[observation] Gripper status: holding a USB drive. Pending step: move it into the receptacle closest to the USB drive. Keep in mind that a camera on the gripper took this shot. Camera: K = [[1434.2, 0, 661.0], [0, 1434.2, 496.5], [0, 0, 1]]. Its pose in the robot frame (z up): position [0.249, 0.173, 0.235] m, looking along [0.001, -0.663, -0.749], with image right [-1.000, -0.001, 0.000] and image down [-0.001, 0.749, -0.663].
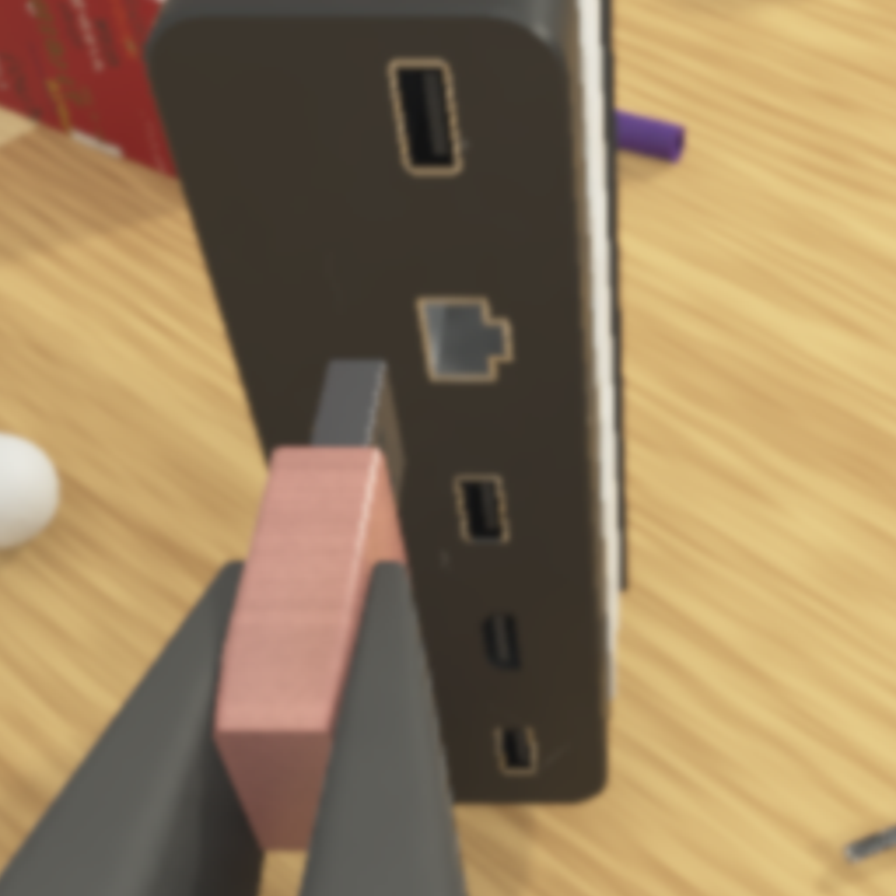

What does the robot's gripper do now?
It's lined up and straight, so slide it straight in.
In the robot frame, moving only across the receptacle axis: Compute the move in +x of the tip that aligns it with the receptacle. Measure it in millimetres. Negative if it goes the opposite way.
-0.1
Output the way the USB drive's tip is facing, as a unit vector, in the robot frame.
[0.00, -1.00, -0.01]
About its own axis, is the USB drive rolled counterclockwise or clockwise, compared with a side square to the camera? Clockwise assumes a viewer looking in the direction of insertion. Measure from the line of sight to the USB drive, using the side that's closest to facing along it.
Counterclockwise
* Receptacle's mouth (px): x=426, y=118
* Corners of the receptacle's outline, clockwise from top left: x=392, y=63, x=444, y=63, x=458, y=170, x=409, y=169
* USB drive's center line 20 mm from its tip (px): x=331, y=603
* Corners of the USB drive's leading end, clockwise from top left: x=329, y=359, x=385, y=359, x=405, y=461, x=353, y=461
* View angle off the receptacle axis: 34.8°
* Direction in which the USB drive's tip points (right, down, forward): [0.00, -0.74, 0.67]
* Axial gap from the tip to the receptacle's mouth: 42.8 mm
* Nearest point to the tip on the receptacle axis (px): x=369, y=413
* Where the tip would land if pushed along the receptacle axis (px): x=425, y=117
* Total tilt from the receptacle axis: 0.3°
